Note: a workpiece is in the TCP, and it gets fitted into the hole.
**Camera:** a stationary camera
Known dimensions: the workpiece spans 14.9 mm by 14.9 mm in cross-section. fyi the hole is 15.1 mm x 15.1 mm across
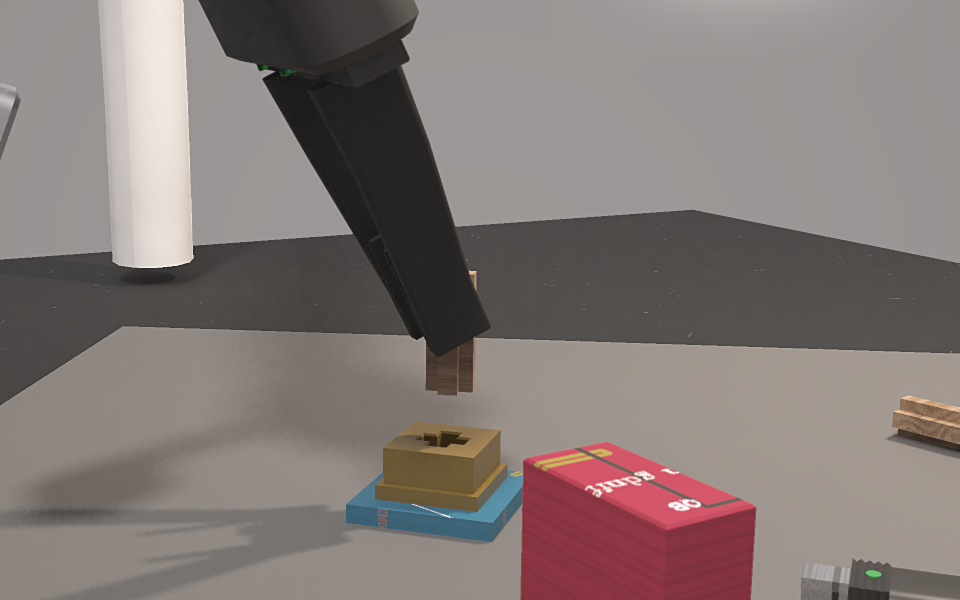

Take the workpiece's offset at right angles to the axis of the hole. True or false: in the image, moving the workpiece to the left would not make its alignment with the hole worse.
True
